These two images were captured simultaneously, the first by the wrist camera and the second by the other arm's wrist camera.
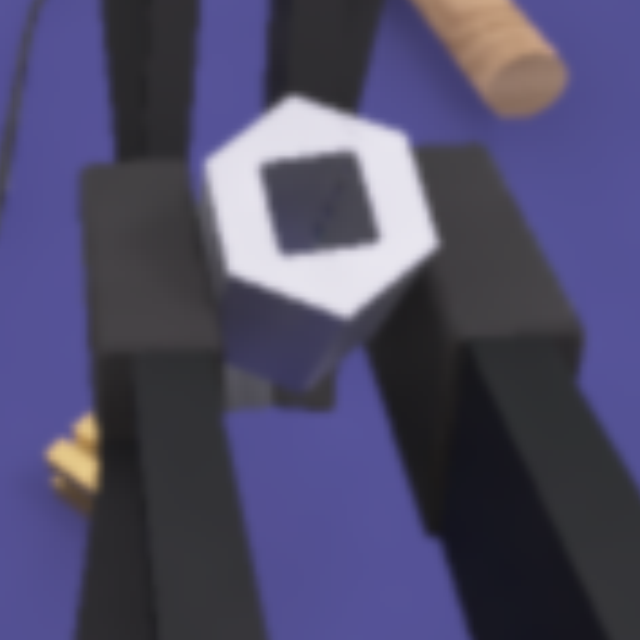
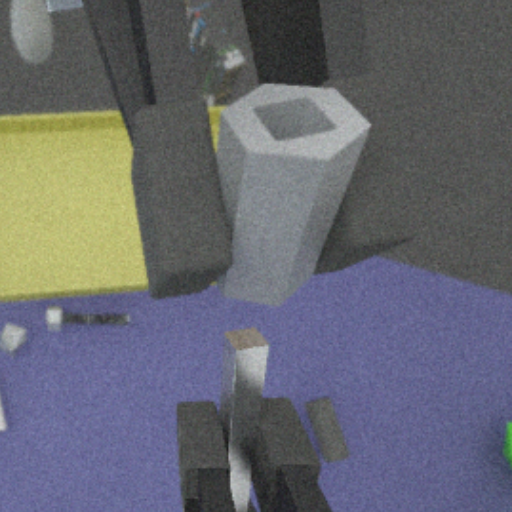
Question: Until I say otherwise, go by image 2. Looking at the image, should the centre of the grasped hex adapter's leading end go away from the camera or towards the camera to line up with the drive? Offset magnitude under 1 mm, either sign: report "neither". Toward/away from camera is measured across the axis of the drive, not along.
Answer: Away

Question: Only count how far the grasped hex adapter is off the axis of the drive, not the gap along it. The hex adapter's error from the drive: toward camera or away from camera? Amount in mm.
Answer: Toward camera, 9 mm.

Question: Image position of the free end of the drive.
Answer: (246, 338)

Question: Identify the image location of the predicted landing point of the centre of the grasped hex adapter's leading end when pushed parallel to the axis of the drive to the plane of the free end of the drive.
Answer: (246, 368)

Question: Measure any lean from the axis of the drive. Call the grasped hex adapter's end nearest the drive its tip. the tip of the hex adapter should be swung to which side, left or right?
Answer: right

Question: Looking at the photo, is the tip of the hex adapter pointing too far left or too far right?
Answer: It's pointing too far left.

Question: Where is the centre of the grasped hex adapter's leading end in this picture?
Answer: (256, 268)

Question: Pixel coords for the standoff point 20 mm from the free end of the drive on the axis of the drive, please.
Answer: (256, 233)

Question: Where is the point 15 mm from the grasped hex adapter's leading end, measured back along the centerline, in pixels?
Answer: (278, 180)

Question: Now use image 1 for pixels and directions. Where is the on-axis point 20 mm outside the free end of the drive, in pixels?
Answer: (253, 417)

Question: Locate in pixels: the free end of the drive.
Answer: (234, 376)

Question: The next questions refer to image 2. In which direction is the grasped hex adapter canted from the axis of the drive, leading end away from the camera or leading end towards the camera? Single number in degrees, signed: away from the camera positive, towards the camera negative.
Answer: 21.2

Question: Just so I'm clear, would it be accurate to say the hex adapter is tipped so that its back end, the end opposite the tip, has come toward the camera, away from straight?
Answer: Yes

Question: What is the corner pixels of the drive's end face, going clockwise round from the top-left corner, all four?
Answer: (223, 332), (255, 327), (270, 345), (236, 350)

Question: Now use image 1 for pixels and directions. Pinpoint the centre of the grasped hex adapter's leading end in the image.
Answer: (278, 299)

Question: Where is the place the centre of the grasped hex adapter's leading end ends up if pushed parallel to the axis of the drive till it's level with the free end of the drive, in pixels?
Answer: (257, 279)

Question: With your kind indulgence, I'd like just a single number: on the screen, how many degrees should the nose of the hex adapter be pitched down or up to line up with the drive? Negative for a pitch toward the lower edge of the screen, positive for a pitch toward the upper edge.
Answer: +21.8°

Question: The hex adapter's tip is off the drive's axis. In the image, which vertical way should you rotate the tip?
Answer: Up
